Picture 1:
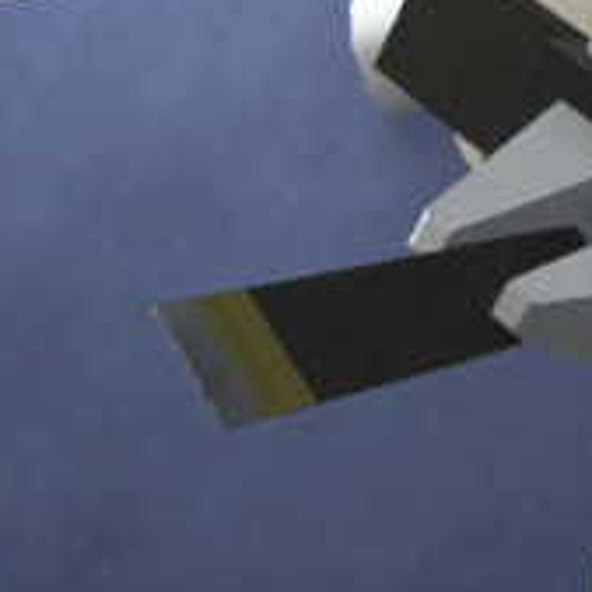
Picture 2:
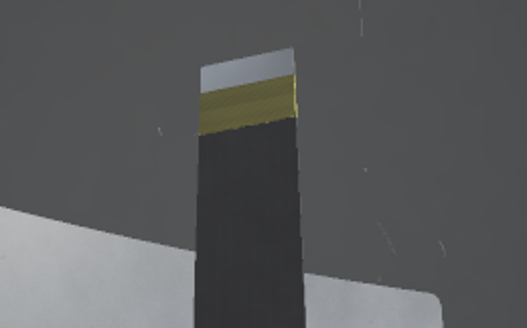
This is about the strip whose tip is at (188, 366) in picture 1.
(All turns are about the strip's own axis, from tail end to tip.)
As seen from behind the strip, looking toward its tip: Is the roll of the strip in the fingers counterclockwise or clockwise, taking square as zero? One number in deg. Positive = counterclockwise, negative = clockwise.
18
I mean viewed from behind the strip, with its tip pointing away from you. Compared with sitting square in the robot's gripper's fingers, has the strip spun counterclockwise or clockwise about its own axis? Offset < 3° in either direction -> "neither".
Counterclockwise
